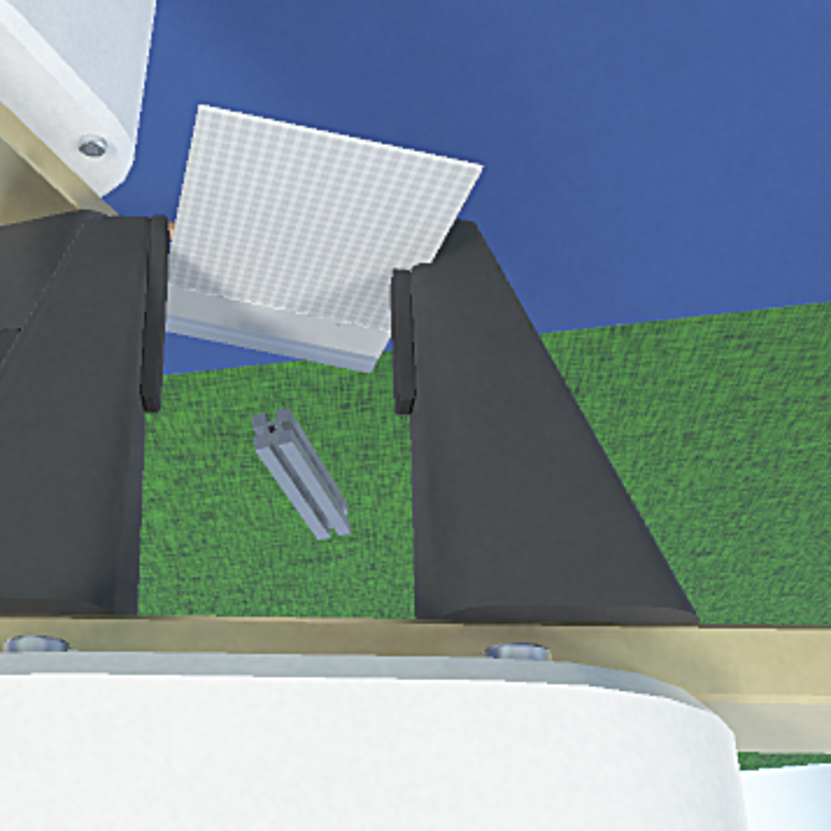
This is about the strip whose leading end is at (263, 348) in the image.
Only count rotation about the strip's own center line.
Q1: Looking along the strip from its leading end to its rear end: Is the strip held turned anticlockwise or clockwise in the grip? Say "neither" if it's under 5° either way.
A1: Anticlockwise
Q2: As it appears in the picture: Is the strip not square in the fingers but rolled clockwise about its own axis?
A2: Yes
